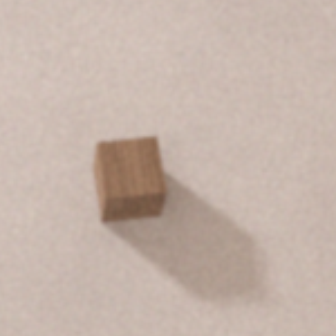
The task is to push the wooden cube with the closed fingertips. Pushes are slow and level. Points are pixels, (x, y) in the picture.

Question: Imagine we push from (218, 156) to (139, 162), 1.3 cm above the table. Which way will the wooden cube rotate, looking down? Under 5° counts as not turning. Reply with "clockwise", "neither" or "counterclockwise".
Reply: counterclockwise

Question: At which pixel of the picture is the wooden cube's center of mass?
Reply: (129, 179)

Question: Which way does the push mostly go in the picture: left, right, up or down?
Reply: left
